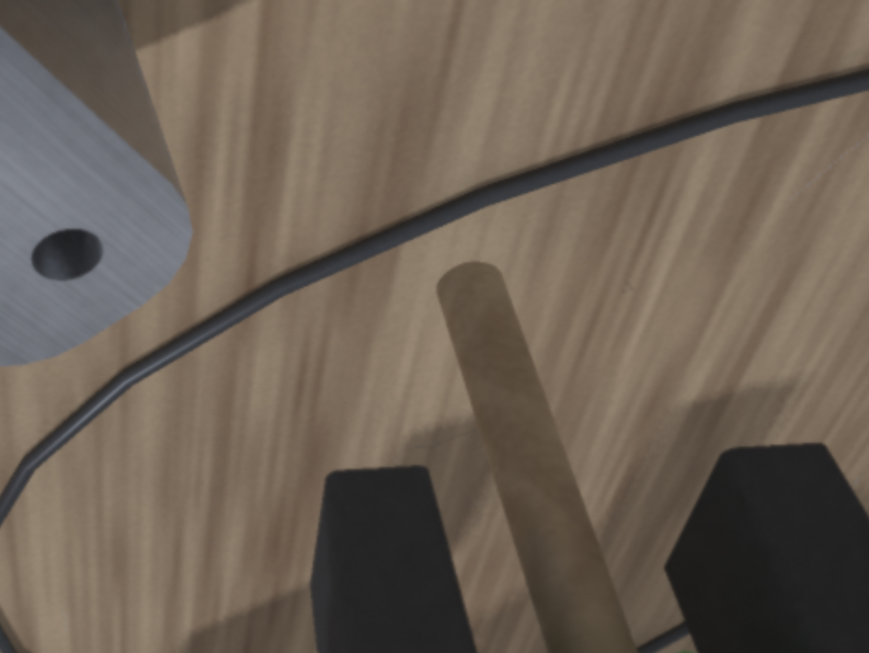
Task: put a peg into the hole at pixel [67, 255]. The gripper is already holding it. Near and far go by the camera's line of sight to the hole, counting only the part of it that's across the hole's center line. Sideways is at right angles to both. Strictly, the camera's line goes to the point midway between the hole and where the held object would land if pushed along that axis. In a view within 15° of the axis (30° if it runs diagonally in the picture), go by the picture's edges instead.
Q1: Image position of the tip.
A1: [467, 279]
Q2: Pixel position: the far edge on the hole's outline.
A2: [79, 277]
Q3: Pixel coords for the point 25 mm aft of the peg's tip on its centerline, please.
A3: [561, 561]
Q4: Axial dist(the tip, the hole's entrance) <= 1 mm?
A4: Yes
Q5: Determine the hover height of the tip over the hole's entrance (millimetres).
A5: 0 mm
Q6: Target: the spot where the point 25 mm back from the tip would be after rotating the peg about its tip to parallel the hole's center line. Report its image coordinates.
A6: [611, 556]
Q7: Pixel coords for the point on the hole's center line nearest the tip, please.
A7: [68, 259]
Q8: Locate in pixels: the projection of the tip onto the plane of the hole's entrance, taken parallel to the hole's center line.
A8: [465, 275]
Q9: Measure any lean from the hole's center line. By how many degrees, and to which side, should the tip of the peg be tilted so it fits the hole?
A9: 7° to the left
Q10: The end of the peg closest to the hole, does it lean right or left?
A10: It leans right.
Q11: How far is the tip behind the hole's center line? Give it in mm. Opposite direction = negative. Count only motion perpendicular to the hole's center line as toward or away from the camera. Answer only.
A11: 18
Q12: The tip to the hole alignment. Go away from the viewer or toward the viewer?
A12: Toward
